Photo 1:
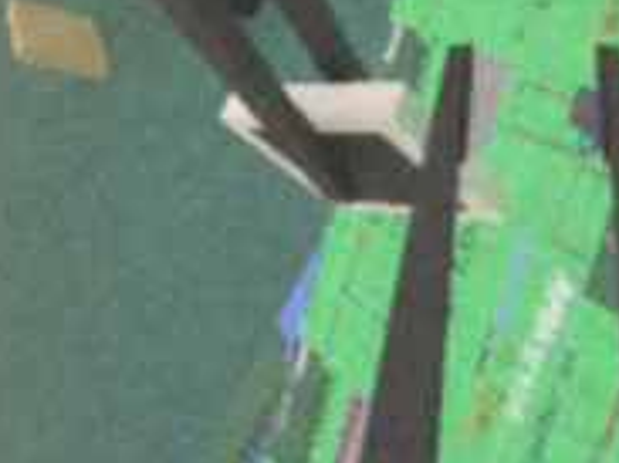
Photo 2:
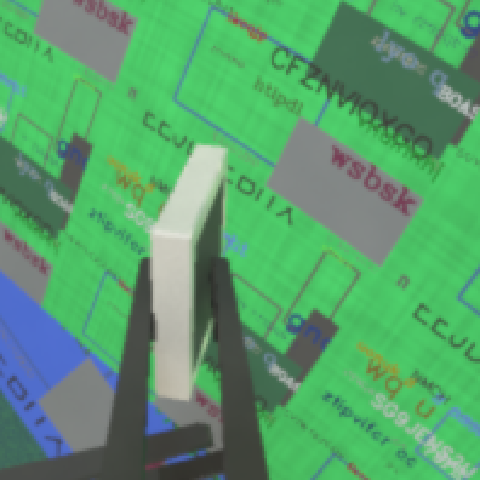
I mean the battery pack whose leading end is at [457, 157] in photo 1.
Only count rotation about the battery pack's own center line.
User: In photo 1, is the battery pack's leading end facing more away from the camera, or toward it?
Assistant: toward
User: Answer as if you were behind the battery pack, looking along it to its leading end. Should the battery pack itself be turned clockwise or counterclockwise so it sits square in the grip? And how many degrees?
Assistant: 13° counterclockwise
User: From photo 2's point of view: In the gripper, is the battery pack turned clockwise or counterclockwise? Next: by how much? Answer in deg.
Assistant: 13° clockwise
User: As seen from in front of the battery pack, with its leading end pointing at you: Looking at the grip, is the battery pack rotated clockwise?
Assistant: no
